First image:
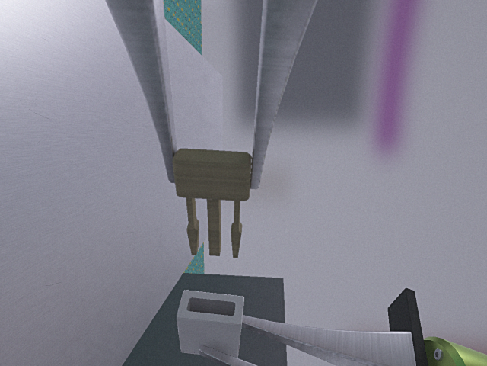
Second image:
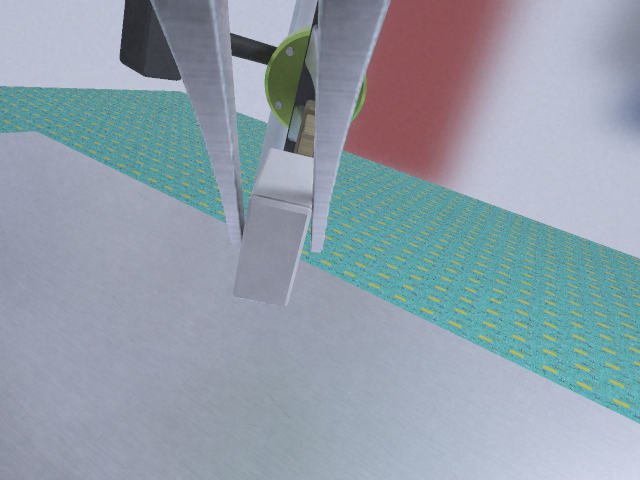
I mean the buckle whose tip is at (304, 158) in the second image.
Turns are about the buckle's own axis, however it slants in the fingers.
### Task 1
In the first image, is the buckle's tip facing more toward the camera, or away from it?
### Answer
Away
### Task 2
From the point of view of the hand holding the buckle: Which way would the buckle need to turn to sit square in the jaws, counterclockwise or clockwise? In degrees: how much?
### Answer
1 deg clockwise
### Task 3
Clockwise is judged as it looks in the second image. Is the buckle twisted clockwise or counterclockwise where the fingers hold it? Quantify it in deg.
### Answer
1 deg clockwise
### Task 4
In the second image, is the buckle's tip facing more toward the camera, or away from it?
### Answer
Toward
